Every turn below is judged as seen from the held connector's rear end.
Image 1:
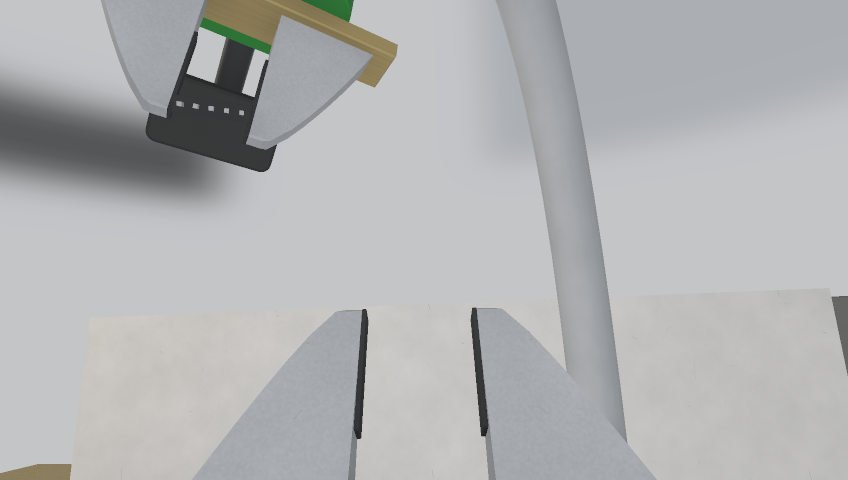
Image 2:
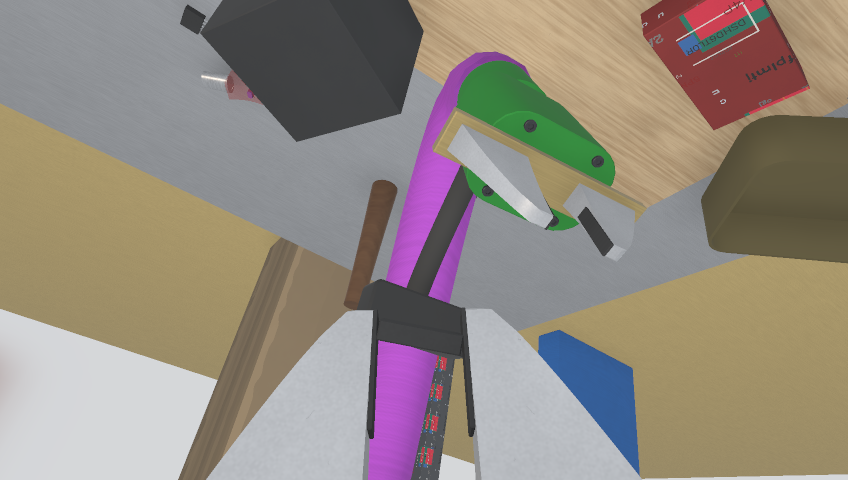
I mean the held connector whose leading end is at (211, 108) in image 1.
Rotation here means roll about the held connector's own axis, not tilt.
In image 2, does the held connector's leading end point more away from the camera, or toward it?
away
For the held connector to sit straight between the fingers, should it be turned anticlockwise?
yes
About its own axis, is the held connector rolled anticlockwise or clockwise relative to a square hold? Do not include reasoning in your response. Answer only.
clockwise
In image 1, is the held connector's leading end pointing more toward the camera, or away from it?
toward
